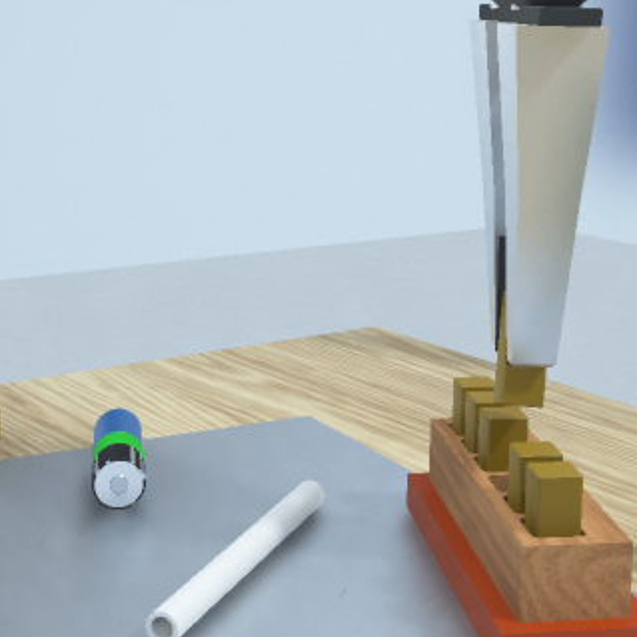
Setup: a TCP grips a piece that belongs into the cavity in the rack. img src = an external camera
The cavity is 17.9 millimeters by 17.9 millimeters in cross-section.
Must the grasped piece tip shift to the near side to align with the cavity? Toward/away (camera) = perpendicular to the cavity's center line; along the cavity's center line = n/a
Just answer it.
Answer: Yes

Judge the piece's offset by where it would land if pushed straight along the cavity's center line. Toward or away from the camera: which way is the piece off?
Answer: Away from the camera

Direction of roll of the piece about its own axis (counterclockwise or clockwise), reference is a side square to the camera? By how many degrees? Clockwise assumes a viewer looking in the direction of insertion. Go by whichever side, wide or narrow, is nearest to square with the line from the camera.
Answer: Counterclockwise, 14°

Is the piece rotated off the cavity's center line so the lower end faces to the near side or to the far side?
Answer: Near side

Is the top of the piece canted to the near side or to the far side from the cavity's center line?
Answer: Far side
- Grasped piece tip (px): (517, 403)
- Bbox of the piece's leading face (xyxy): [492, 399, 543, 408]
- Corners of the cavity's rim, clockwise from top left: (486, 475), (535, 473), (549, 490), (498, 492)
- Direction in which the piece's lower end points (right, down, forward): [-0.10, 0.99, -0.08]
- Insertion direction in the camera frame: [-0.03, 1.00, 0.08]
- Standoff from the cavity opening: 27 mm
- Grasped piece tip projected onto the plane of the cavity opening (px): (515, 478)
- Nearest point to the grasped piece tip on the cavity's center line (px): (520, 407)
